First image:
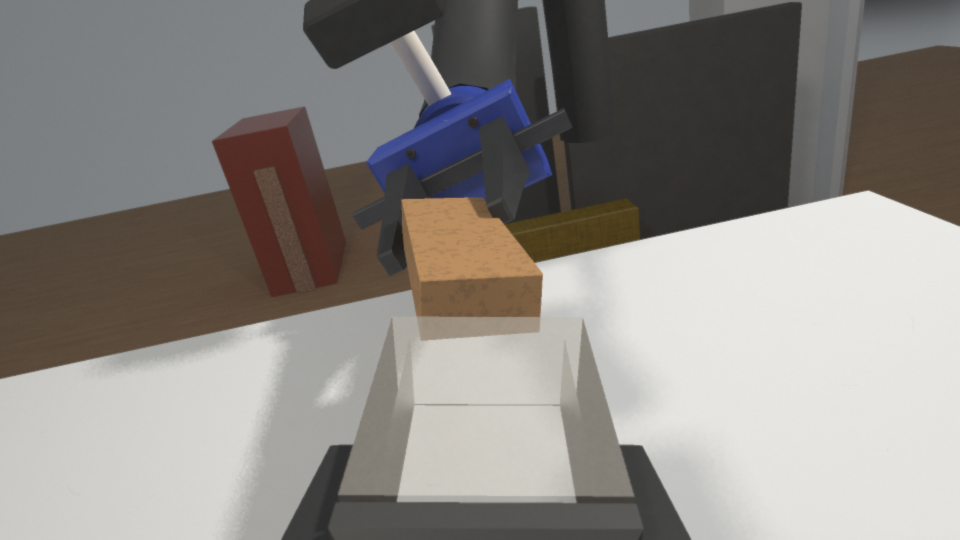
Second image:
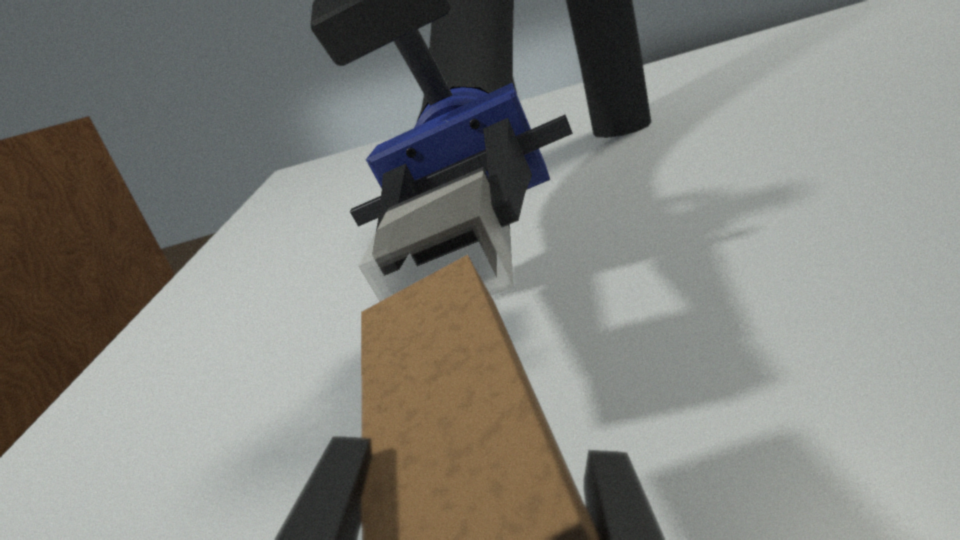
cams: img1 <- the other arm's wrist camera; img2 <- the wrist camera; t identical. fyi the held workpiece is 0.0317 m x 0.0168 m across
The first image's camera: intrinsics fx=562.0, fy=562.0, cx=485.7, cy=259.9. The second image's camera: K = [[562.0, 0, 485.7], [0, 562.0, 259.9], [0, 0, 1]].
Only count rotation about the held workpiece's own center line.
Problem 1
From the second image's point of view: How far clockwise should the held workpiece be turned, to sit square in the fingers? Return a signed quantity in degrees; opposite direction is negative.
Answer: 29

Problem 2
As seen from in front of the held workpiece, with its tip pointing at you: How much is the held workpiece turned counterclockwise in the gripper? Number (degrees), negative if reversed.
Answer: -29

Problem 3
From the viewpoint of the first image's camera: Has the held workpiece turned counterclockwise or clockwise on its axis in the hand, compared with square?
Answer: clockwise

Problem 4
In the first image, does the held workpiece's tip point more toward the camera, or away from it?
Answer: toward

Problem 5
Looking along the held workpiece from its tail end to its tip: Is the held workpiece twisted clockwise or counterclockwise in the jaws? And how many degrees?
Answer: counterclockwise, 29°
